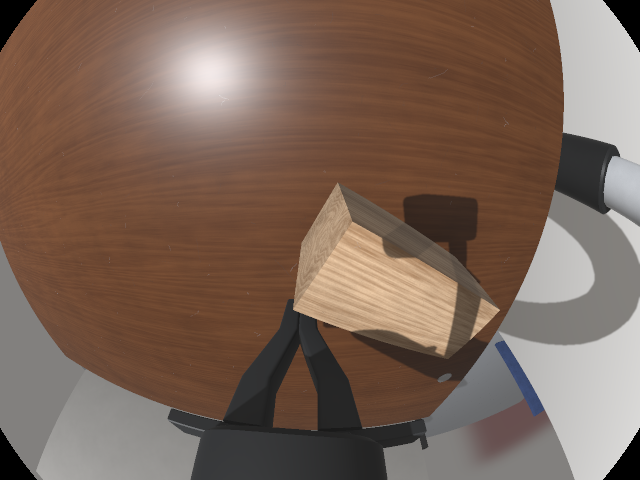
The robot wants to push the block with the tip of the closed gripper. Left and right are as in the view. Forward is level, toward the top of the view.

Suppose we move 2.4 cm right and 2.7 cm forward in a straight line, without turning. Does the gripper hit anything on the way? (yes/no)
yes
